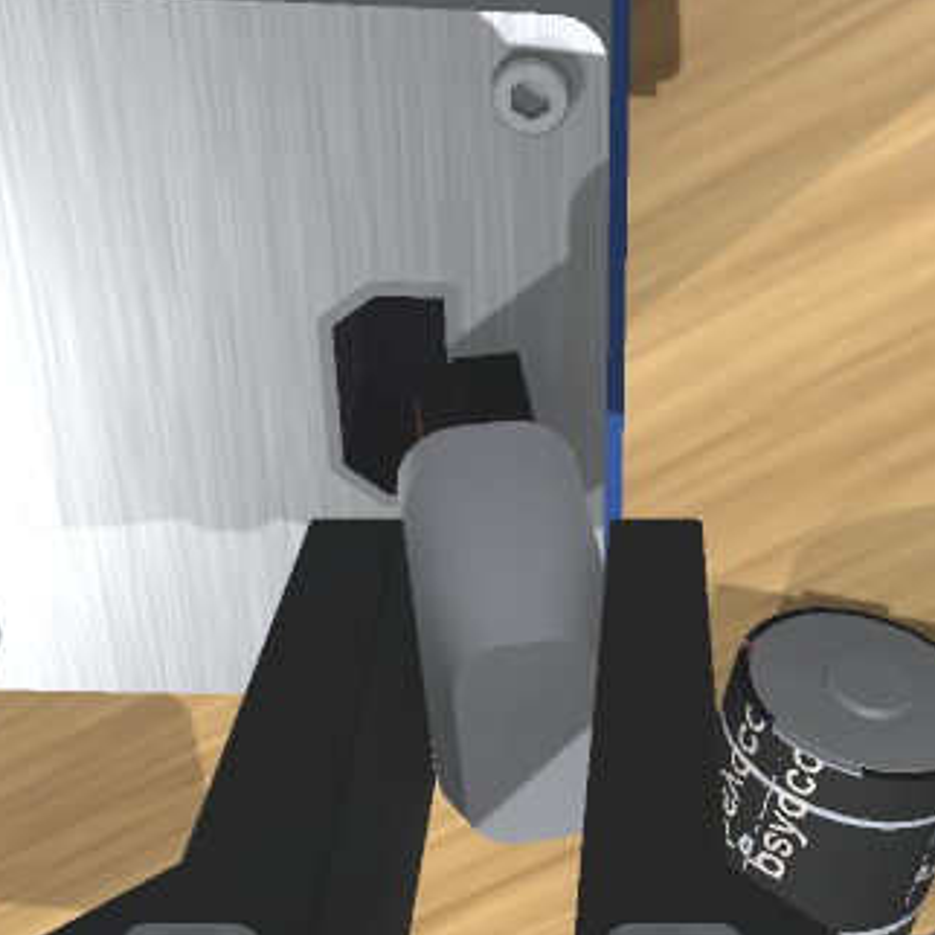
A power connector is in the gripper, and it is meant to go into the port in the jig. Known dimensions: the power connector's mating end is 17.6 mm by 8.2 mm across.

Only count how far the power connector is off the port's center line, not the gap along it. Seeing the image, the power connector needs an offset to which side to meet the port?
The left
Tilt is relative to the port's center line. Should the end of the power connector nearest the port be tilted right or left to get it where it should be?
right
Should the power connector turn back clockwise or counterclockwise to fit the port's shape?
clockwise
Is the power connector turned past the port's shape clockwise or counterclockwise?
counterclockwise
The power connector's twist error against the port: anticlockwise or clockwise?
The twist error is anticlockwise.
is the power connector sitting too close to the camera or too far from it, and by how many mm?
too far from the camera, 3 mm
